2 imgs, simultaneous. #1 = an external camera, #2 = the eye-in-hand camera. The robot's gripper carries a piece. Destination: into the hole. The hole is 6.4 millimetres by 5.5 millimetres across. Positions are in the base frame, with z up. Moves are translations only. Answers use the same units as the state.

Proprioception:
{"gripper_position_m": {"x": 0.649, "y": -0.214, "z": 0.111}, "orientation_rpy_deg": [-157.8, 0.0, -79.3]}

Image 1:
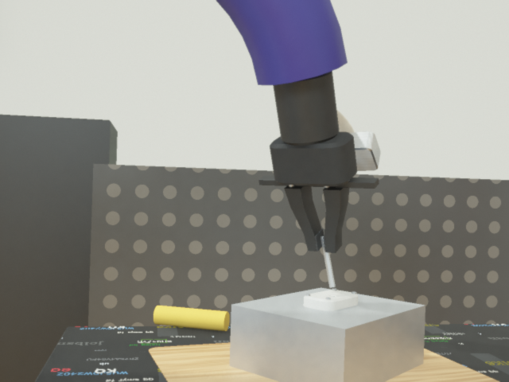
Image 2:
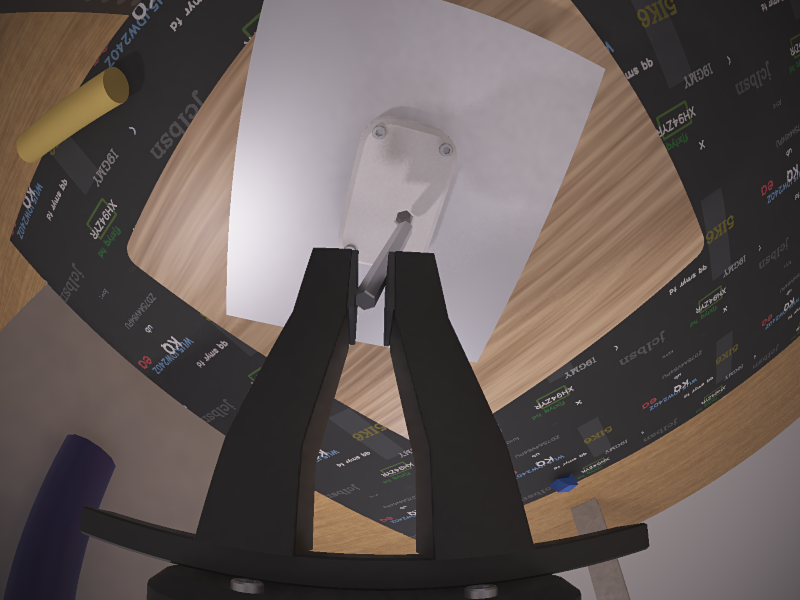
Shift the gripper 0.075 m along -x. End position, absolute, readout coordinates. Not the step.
{"x": 0.574, "y": -0.214, "z": 0.111}
